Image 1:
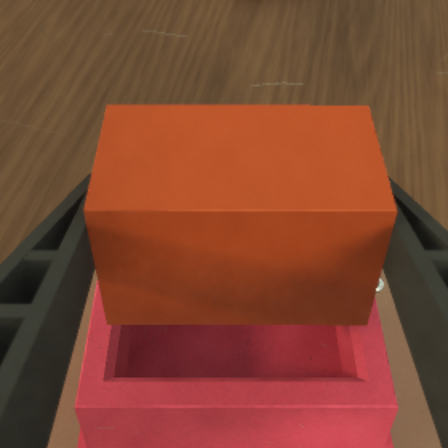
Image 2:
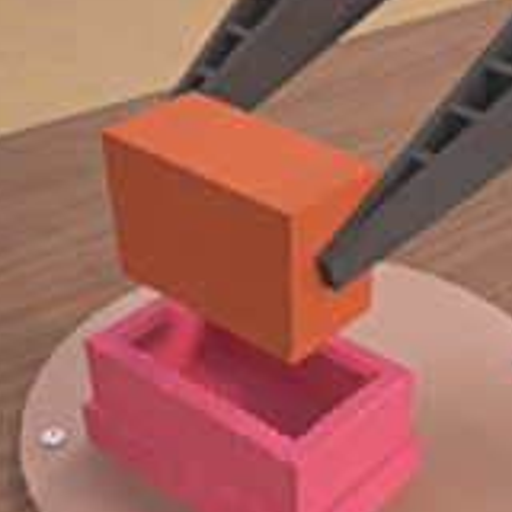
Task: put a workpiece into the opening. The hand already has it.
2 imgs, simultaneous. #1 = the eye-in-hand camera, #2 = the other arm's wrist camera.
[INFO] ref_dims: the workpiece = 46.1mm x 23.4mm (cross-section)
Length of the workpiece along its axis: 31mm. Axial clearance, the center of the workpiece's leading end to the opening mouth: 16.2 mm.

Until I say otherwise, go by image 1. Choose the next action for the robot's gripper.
It's lined up and straight, so guide it straight in.
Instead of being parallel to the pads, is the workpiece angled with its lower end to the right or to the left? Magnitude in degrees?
0°
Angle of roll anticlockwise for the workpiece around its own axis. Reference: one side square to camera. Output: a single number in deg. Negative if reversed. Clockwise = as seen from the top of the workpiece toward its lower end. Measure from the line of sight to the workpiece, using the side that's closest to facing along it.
2
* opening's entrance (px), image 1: (235, 313)
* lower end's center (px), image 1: (236, 268)
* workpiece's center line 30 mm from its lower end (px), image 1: (238, 159)
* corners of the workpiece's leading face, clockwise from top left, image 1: (123, 218), (346, 219), (367, 325), (107, 325)
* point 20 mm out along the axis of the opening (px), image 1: (236, 255)
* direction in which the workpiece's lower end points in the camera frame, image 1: [0.00, 0.79, 0.61]
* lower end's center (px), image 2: (244, 291)
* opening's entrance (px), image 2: (247, 355)
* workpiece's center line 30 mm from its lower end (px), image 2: (237, 154)
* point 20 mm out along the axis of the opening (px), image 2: (243, 275)
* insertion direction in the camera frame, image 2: [-0.05, 0.77, 0.64]
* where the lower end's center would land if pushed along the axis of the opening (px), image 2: (247, 354)
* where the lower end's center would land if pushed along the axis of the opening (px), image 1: (235, 314)
